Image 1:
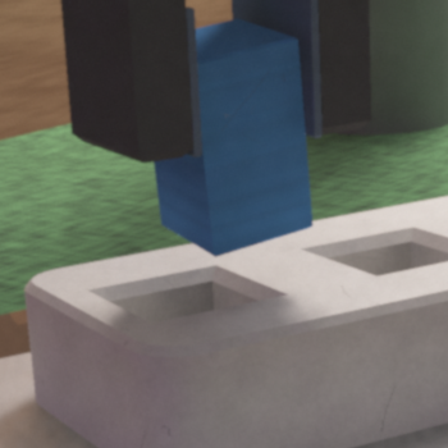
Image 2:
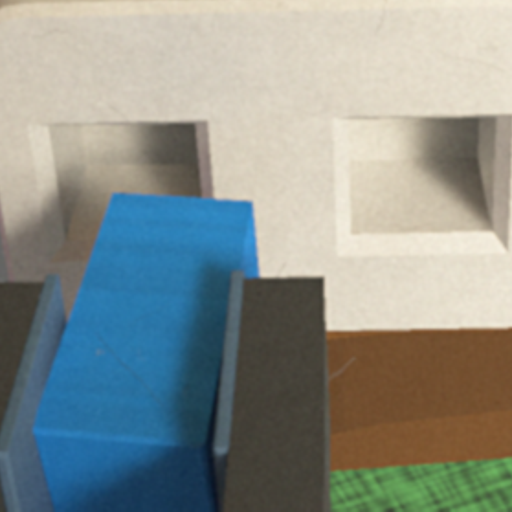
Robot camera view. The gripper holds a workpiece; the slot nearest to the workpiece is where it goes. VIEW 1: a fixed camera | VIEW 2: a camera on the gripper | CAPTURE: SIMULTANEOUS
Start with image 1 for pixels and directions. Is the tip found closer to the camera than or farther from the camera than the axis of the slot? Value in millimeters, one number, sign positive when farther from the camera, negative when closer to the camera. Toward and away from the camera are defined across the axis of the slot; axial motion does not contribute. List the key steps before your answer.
Image 1: tip at (236, 227), slot at (185, 292)
Image 2: tip at (189, 243), slot at (126, 193)
Let g be the gap along the axis, d the offset away from image 1's camera, and s the offset to the right in image 1
s ≈ 7.4 mm
In image 1 it looks 8.3 mm out along the axis: 0.96 g + 0.26 d = 8.3
In image 2 it looks 3.7 mm out along the axis: 0.68 g - 0.72 d + 0.14 s = 3.7
Solving: g = 7.7 mm, d = 3.6 mm
So: 3.6
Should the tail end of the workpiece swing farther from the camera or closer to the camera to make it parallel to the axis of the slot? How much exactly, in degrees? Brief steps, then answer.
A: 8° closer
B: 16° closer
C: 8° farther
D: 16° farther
Tip at (236, 227)
20 mm back along its center line: (221, 84)
If it were straight, that would be at (227, 78)
The difference has a component of 3.0 px closer to the camera
At about 1.06 px/mm, that's 3.0 / 1.06 = 2.8 mm
Its tail end leans asin(2.8 / 20) = 8° that way, so its tip points farther from the camera
So: C
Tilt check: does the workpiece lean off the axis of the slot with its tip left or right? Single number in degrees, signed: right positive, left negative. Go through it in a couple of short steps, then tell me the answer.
Tip at (236, 227)
20 mm back along its center line: (221, 84)
If it were straight, that would be at (227, 78)
The difference has a component of 6.8 px left
At about 7.67 px/mm, that's 6.8 / 7.67 = 0.9 mm
Its tail end leans asin(0.9 / 20) = 3° that way, so its tip points right
So: 3
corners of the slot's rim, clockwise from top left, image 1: (103, 290), (211, 269), (271, 294), (157, 317)
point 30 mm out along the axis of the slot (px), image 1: (170, 68)
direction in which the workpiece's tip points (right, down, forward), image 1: [0.11, 0.90, 0.43]
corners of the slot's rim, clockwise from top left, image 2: (44, 135), (193, 132), (204, 248), (62, 251)
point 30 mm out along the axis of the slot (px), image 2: (68, 433)
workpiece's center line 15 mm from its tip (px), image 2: (156, 373)
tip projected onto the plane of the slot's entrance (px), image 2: (197, 193)
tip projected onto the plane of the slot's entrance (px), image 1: (239, 282)
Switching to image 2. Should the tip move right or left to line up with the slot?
left
